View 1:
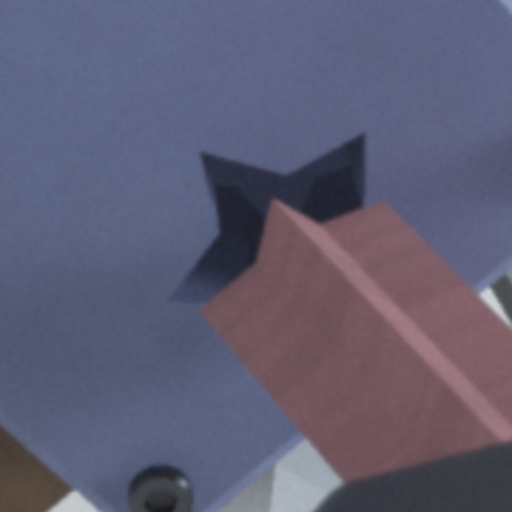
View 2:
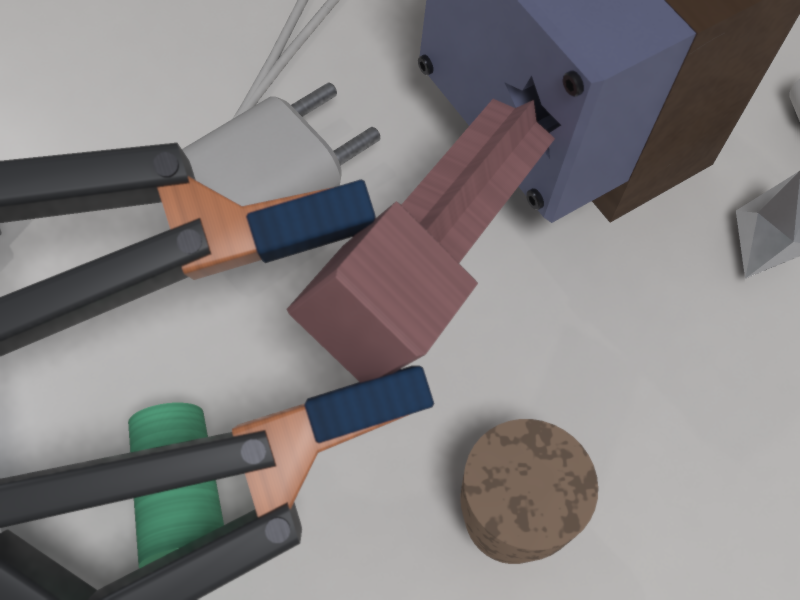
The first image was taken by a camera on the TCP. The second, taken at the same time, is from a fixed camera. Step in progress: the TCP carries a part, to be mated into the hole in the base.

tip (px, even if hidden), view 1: (296, 274)
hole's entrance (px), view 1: (294, 245)
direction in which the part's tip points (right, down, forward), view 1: [-0.53, -0.52, 0.68]
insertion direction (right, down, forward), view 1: [-0.14, -0.40, 0.90]
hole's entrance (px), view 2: (532, 115)
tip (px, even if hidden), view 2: (521, 124)
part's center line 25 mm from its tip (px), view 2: (469, 187)
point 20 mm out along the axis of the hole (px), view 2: (461, 151)
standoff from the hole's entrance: 3.5 mm
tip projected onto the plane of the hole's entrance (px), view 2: (533, 118)
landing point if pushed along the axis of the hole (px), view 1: (292, 255)
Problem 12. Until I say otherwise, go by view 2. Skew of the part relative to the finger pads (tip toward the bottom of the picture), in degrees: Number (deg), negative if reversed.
-29
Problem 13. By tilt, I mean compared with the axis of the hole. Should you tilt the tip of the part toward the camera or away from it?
toward
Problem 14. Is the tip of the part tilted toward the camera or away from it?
away
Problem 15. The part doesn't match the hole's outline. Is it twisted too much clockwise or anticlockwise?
clockwise
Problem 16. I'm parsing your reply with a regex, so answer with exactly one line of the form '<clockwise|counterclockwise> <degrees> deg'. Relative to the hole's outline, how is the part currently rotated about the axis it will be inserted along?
clockwise 22 deg
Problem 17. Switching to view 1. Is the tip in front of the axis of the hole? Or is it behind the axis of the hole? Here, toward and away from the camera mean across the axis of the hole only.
behind
